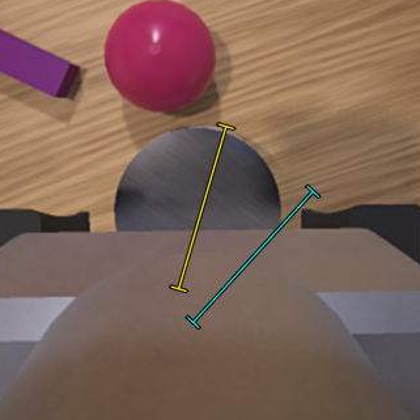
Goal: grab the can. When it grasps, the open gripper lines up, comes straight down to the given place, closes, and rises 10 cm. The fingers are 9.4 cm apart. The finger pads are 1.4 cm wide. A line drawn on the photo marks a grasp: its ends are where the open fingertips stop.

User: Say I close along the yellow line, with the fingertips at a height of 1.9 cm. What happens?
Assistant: It's held firmly, and lifts cleanly.
